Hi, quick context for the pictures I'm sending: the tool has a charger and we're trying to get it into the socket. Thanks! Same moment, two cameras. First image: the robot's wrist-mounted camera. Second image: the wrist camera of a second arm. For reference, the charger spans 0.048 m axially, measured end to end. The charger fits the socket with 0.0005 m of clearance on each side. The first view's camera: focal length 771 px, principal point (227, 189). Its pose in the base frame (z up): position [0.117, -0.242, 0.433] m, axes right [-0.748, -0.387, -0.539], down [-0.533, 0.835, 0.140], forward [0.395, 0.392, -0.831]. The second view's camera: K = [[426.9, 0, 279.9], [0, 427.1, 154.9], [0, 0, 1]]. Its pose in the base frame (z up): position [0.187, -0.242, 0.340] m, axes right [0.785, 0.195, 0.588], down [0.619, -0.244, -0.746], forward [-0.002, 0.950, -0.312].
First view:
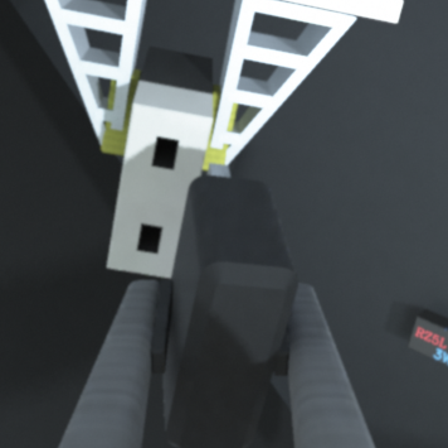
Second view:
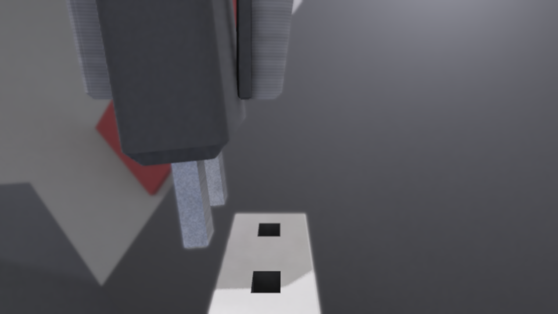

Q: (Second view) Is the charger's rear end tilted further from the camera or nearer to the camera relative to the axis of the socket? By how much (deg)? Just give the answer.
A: further, 4 degrees
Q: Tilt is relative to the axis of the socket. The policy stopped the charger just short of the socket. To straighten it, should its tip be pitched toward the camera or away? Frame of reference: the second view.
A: Its tip should be pitched away from the camera.
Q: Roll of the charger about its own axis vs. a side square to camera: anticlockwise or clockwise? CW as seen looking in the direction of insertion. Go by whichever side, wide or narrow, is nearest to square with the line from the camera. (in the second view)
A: clockwise
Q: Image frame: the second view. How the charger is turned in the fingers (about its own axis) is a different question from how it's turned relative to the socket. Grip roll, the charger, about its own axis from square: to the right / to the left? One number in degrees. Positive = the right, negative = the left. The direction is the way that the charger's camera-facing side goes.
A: -10
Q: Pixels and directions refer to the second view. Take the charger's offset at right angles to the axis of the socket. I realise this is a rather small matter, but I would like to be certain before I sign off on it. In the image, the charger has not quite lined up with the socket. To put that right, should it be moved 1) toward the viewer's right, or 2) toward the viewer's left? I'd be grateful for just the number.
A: 1
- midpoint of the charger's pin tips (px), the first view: (206, 219)
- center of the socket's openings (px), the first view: (157, 197)
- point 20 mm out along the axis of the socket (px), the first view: (150, 240)
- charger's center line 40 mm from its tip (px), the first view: (224, 340)
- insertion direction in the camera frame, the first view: [-0.02, -0.43, 0.90]
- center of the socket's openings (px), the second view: (268, 252)
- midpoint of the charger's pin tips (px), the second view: (209, 220)
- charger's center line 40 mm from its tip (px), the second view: (180, 8)
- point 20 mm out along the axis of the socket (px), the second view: (267, 156)
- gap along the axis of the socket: 7.1 mm
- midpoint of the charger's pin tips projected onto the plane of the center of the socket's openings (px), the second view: (211, 252)
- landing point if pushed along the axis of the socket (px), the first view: (206, 204)
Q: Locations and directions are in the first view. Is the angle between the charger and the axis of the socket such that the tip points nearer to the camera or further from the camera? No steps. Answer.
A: nearer
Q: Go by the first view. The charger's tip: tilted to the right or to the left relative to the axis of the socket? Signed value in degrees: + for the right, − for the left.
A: -5
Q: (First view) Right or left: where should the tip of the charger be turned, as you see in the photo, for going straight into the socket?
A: right
